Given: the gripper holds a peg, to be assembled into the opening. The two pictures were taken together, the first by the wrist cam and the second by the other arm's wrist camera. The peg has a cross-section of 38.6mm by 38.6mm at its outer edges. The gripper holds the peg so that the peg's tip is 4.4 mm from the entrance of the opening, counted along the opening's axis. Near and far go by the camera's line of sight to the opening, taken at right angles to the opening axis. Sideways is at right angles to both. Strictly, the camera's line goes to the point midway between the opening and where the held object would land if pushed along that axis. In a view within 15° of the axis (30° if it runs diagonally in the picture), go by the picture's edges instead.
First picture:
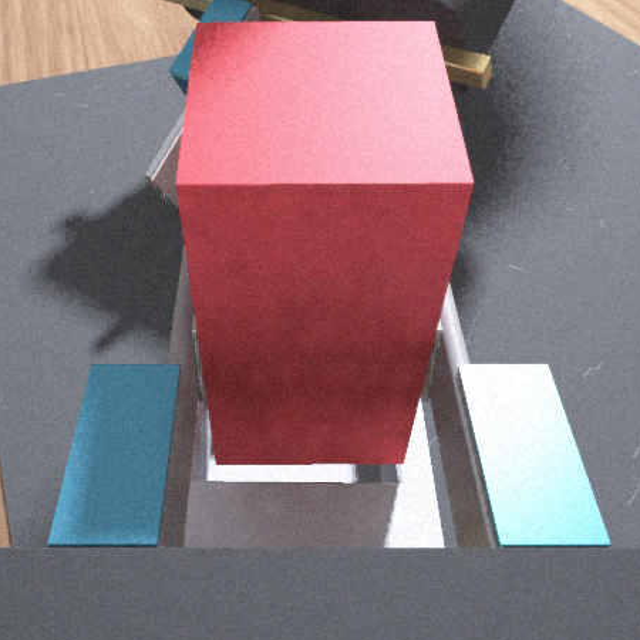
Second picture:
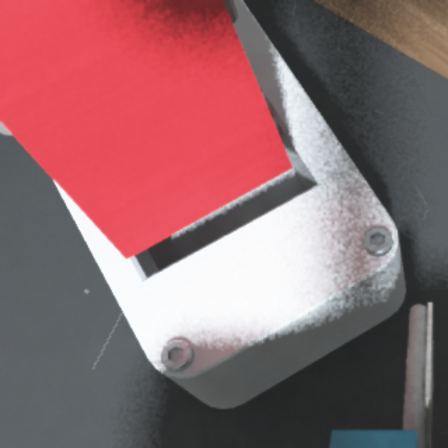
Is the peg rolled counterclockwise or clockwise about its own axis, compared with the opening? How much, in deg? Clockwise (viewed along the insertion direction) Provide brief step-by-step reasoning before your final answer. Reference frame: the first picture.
Across its tip, its midline runs from (220, 384) to (394, 384)
Matched to the opening, that would run from (220, 383) to (394, 385)
So it's rolled about 1° counterclockwise
Answer: counterclockwise, 1 degree
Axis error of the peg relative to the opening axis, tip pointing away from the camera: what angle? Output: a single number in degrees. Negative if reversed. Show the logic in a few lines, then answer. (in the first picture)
If it were straight, the peg would be seen about 40° from end-on
It's seen about 33° from end-on
Its top leans 40 - 33 = 7° towards the camera, so its tip points away from the camera
Answer: 7
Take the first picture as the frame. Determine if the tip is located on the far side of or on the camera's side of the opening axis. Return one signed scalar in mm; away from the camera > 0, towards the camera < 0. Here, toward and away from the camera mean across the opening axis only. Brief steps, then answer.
The first picture: tip at (307, 384), opening at (296, 399)
The second picture: tip at (174, 152), opening at (189, 156)
Let g be the gap along the axis, d the offset away from the first picture's camera, and s the offset to the right in the first picture
s ≈ 2.4 mm
In the first picture it looks 3.2 mm out along the axis: 0.63 g + 0.77 d - 0.01 s = 3.2
In the second picture it looks 2.2 mm out along the axis: 0.59 g - 0.8 d + 0.03 s = 2.2
Solving: g = 4.4 mm, d = 0.6 mm
Answer: 0.6
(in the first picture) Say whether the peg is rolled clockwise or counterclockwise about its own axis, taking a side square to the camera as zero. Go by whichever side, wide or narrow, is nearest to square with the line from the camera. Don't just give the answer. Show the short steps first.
Across its tip, its midline runs from (220, 384) to (394, 384)
Square to the camera, that would run from (220, 380) to (394, 388)
So it's rolled about 3° counterclockwise
Answer: counterclockwise
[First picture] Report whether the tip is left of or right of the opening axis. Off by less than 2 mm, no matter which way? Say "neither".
right
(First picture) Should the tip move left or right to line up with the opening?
left
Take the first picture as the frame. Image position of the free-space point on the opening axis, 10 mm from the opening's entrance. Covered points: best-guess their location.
(296, 369)
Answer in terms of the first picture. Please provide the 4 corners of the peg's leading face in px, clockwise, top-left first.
(224, 315), (386, 315), (403, 464), (215, 465)
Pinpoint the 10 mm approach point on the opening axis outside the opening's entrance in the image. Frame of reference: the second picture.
(174, 130)
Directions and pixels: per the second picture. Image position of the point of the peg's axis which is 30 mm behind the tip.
(106, 45)
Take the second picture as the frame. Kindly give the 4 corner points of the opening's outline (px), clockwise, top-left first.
(65, 131), (230, 49), (317, 181), (144, 275)
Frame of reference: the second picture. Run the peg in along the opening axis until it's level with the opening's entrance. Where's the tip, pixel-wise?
(181, 163)
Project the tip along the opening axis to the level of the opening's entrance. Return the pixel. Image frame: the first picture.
(306, 397)
